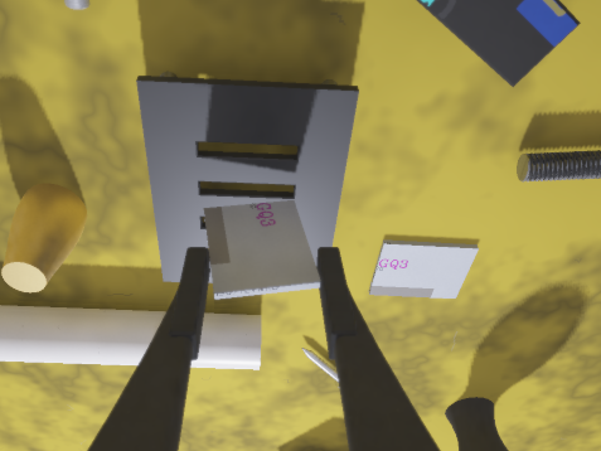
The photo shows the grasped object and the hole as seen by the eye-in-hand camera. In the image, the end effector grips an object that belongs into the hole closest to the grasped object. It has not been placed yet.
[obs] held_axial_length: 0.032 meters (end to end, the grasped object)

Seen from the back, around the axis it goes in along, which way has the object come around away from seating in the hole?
Counterclockwise
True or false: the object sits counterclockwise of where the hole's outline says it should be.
True.
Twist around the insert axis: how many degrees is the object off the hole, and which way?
2.4°, counterclockwise
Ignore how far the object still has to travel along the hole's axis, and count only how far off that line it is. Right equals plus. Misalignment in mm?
0.8 mm
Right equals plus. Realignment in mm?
-0.8 mm
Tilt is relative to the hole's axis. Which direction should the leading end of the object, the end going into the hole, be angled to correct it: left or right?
right
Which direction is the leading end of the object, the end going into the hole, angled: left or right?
left
